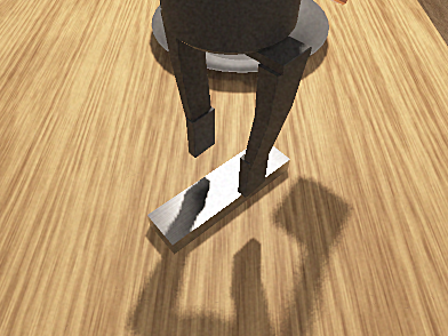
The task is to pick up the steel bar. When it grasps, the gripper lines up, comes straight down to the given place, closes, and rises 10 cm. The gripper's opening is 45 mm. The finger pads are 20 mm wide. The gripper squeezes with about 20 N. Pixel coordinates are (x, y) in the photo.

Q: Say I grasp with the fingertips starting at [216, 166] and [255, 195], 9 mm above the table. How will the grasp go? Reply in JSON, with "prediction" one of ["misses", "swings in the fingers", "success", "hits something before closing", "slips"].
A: {"prediction": "success"}
